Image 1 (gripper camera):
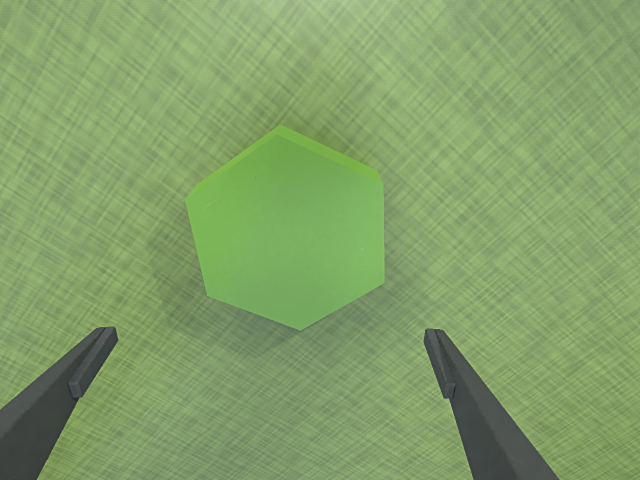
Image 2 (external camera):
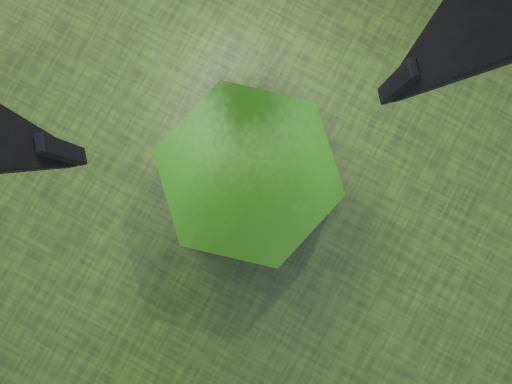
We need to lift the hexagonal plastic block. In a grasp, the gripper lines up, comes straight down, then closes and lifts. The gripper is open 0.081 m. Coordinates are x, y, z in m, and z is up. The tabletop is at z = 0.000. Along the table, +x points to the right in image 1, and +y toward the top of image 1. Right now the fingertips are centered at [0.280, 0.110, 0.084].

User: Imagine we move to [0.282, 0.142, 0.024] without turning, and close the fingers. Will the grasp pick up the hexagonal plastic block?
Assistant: No.

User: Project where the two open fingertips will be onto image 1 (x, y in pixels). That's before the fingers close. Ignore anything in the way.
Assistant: [173, 153] and [398, 156]

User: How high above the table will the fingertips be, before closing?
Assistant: 0.024 m
